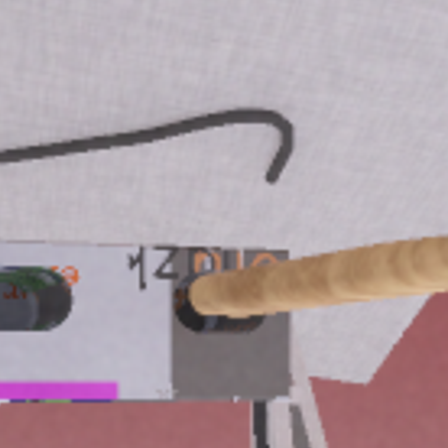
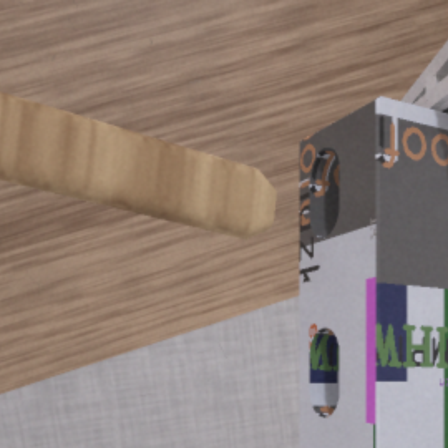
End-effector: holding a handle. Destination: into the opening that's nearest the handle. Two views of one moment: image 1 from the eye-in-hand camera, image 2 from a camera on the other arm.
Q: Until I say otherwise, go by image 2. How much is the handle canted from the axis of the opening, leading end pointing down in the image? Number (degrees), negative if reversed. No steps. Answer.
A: 6
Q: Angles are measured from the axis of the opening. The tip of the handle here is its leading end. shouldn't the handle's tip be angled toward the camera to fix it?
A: no
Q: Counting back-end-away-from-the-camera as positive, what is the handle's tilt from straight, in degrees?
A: 2 degrees
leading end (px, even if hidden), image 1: (216, 297)
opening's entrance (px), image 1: (221, 302)
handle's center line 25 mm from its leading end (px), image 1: (286, 286)
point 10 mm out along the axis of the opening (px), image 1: (240, 298)
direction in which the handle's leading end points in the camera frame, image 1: [-0.52, 0.00, 0.85]
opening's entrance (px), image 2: (324, 192)
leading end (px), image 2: (270, 209)
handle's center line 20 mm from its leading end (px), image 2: (164, 180)
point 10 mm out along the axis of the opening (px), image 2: (277, 185)
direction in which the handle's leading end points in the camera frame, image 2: [0.85, 0.11, 0.52]
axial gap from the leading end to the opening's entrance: 11 mm
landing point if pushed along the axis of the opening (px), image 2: (323, 217)
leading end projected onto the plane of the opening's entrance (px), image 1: (195, 301)
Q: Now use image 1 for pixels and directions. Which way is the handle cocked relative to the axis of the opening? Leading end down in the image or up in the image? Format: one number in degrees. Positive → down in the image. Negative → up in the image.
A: -1
